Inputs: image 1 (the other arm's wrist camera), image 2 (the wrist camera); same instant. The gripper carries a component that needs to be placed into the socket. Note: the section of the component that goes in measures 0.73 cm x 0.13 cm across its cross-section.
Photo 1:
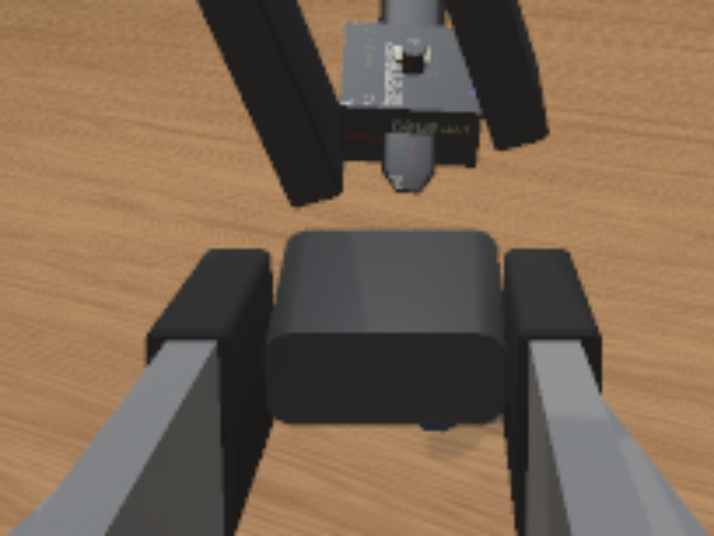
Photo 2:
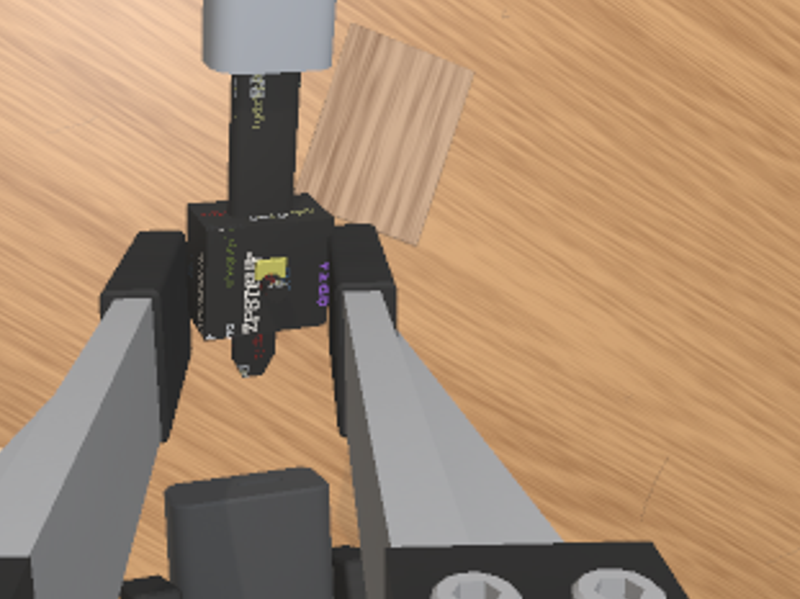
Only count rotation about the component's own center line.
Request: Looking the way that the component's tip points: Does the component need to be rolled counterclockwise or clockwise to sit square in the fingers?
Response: clockwise
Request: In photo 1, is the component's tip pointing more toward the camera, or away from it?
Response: toward
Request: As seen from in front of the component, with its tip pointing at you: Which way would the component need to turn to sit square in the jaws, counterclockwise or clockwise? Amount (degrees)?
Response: 21 deg counterclockwise
